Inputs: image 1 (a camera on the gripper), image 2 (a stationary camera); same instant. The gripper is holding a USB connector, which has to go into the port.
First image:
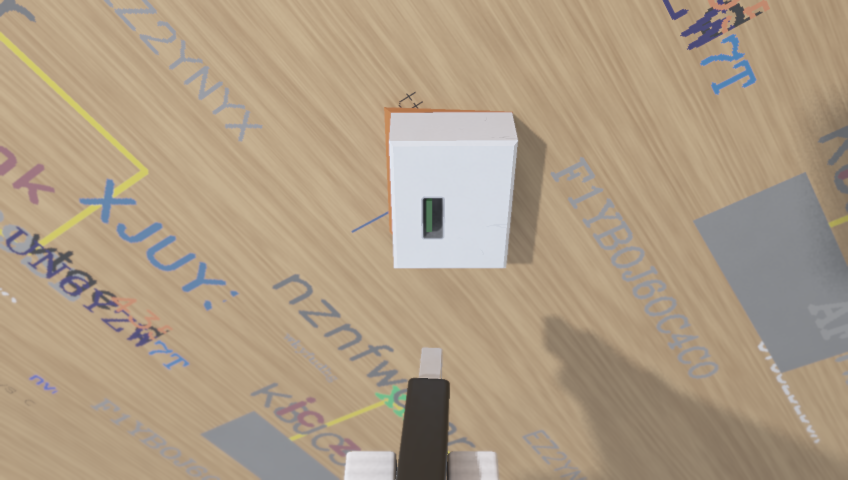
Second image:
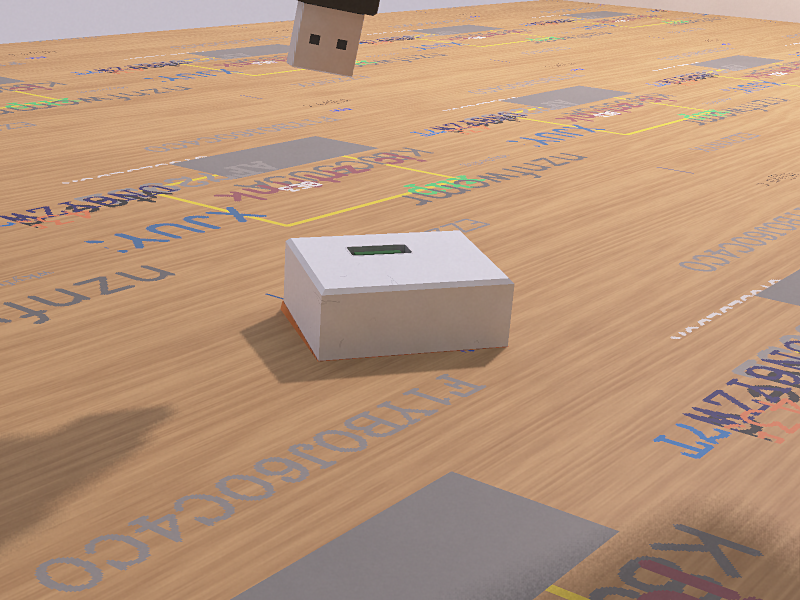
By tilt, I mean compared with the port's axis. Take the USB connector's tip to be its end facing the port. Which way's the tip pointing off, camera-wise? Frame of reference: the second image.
Toward the camera.
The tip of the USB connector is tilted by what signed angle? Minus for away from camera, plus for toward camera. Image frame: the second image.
+6°
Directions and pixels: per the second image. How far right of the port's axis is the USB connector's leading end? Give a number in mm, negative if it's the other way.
-13
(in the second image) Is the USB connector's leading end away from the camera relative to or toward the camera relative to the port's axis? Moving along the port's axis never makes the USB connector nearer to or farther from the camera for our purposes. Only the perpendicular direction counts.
Toward
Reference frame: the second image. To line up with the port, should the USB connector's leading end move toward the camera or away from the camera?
Away
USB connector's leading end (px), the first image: (431, 369)
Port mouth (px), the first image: (432, 218)
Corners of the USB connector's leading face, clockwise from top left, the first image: (421, 346), (442, 347), (441, 390), (421, 389)
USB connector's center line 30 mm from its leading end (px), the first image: (423, 475)
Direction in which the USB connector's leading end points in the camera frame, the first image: [0.07, -0.48, 0.88]
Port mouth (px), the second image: (379, 250)
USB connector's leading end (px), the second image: (319, 70)
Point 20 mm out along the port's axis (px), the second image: (385, 154)
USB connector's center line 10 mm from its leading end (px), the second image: (329, 17)
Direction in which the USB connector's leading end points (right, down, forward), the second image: [-0.21, 0.94, 0.27]
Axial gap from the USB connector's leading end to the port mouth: 36 mm
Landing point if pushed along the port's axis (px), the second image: (311, 252)
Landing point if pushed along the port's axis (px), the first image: (430, 261)
